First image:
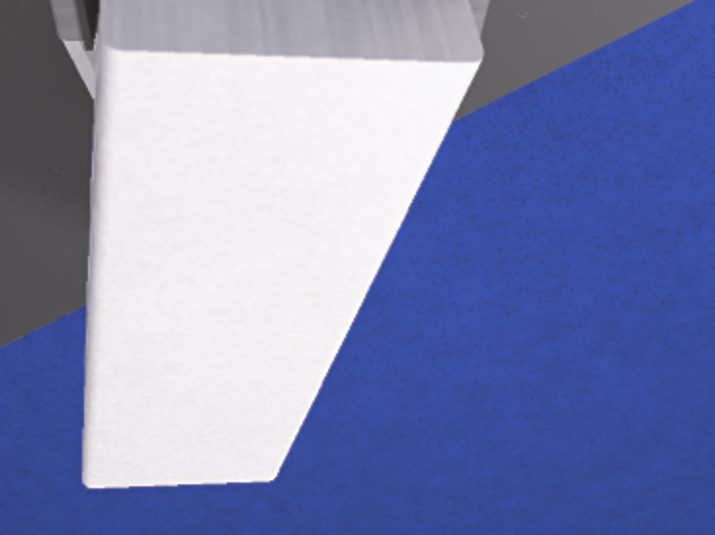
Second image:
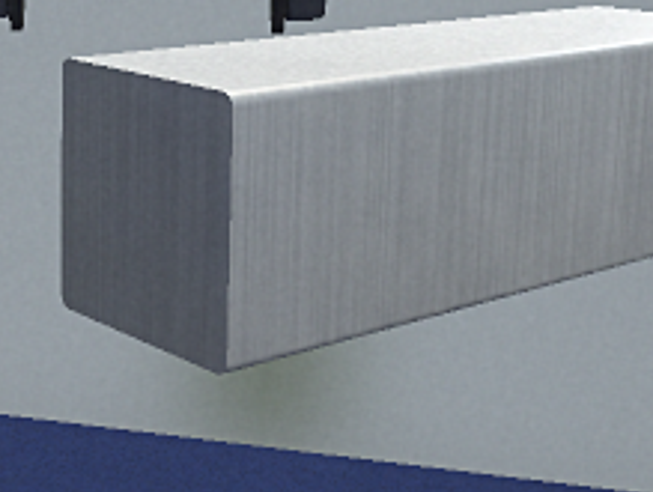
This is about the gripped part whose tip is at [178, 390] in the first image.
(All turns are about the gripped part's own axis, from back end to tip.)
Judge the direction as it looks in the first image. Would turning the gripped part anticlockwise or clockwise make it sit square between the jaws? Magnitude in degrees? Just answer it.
5.9° clockwise
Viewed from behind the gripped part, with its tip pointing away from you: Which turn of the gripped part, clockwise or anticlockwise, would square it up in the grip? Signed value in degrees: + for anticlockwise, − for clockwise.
-5.9
